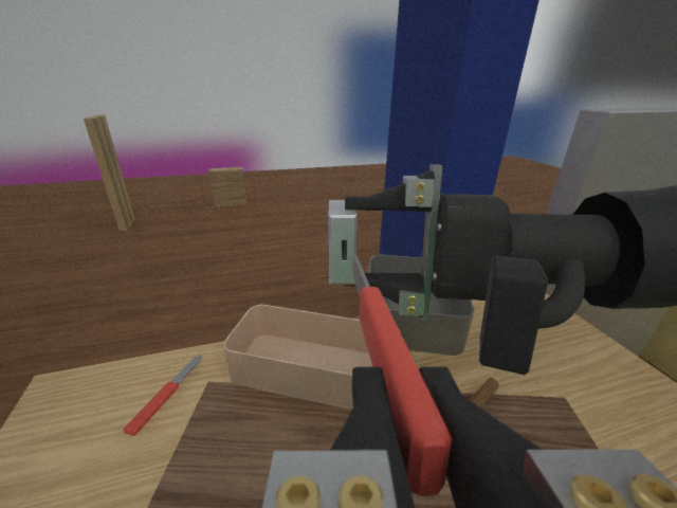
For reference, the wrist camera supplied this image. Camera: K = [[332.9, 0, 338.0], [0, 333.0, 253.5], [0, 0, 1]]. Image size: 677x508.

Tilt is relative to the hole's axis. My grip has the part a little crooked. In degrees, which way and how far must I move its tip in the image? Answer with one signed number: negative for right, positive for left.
-3°

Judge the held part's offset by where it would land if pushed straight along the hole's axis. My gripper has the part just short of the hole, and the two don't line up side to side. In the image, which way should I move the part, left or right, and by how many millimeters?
Left, 4.1 mm

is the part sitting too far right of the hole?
yes

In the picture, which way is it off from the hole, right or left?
right
